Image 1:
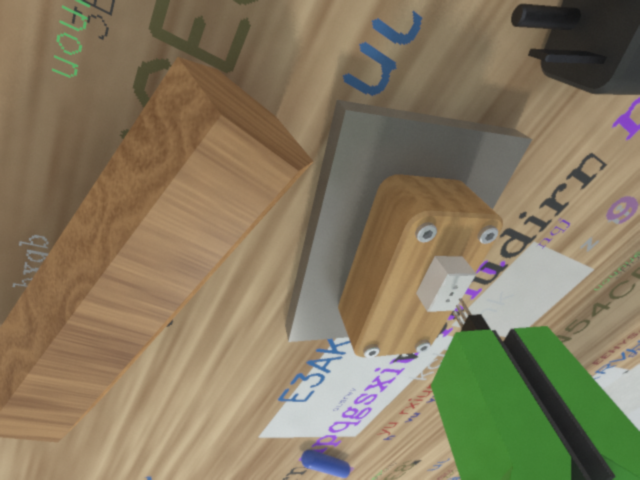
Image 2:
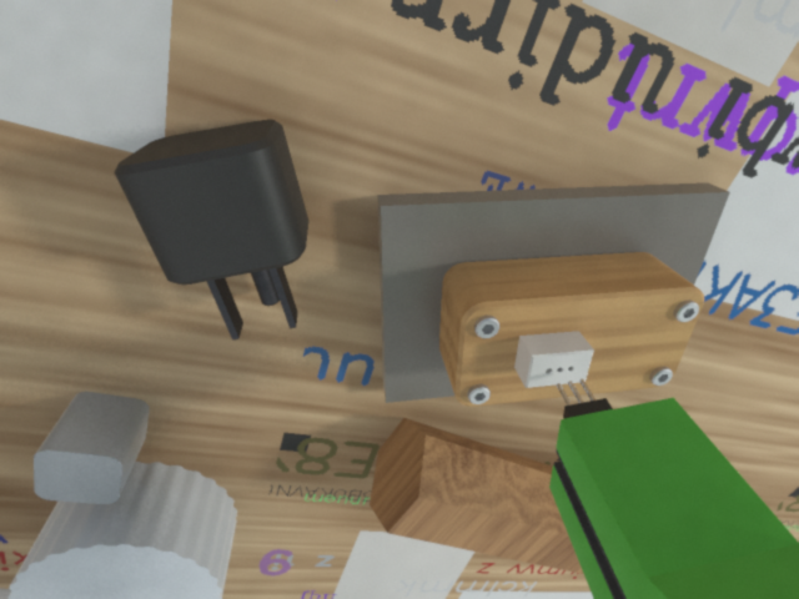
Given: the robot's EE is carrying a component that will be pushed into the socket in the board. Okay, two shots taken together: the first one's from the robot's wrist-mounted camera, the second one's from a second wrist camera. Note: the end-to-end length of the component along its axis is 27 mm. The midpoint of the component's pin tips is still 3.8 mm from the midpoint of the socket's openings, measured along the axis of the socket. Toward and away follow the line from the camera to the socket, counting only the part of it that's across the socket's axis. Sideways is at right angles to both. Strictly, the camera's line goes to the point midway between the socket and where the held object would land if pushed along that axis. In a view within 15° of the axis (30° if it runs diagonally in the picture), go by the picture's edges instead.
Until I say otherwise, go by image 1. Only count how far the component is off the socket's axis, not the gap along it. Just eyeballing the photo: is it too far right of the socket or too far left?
It's too far left.

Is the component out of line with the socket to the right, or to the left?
left

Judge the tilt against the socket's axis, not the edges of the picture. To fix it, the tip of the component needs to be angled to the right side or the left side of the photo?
It needs to be angled to the left side.

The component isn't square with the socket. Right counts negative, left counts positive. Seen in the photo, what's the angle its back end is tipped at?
4.4°

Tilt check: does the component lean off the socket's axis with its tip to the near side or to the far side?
Far side

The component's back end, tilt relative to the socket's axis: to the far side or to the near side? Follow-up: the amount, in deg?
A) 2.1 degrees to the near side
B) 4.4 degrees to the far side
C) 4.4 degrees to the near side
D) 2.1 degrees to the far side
C

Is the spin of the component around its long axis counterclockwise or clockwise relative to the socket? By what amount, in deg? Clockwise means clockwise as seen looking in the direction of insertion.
Counterclockwise, 7.6 degrees

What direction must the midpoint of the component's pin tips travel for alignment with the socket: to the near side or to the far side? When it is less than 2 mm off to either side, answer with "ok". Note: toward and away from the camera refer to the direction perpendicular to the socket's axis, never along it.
ok
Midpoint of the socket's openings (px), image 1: (451, 294)
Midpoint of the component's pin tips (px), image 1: (457, 305)
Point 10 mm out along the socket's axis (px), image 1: (472, 322)
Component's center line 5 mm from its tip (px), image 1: (465, 320)
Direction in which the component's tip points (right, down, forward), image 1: [-0.15, -0.61, 0.78]
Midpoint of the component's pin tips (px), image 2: (569, 382)
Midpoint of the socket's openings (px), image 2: (560, 370)
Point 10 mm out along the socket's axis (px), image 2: (581, 402)
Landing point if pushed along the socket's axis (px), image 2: (562, 371)
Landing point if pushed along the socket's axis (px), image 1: (450, 295)

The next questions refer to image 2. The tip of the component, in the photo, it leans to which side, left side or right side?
right

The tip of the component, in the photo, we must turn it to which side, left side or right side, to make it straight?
left
